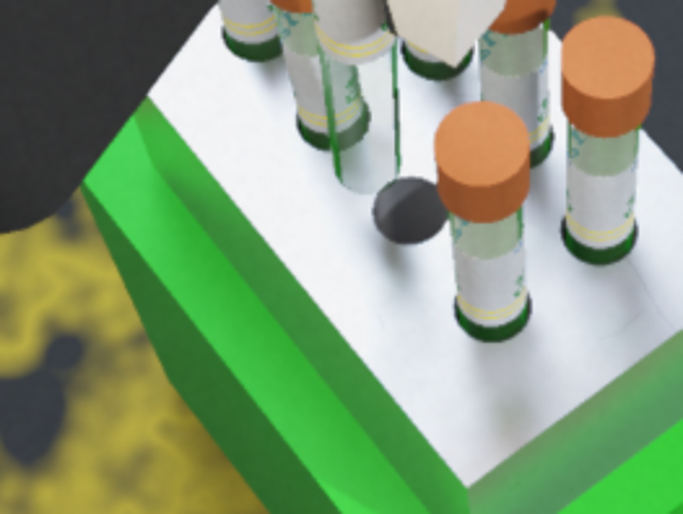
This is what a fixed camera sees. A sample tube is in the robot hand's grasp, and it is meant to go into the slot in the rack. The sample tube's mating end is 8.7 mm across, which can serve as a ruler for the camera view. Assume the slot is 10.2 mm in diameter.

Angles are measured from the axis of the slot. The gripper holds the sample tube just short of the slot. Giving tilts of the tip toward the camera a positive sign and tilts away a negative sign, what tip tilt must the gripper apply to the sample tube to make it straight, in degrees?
+5.7°
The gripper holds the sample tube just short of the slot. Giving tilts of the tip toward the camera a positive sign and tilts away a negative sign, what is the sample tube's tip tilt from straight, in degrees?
-5.7°
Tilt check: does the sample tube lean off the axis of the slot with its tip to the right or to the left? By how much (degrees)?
left, 2.3 degrees
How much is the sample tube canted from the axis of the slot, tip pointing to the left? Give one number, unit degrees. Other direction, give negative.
2.3
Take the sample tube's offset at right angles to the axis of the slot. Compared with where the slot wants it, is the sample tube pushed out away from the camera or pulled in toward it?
Pushed out
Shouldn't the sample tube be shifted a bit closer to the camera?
Yes
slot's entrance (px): (410, 210)
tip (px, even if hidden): (367, 165)
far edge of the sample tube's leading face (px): (363, 137)
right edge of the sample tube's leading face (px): (398, 161)
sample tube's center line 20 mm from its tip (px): (362, 98)
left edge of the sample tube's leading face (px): (336, 170)
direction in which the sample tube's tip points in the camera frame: [-0.06, 0.34, 0.94]
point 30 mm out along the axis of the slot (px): (394, 94)
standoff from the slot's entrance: 10.4 mm
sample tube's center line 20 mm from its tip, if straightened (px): (353, 84)
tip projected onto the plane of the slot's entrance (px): (374, 203)
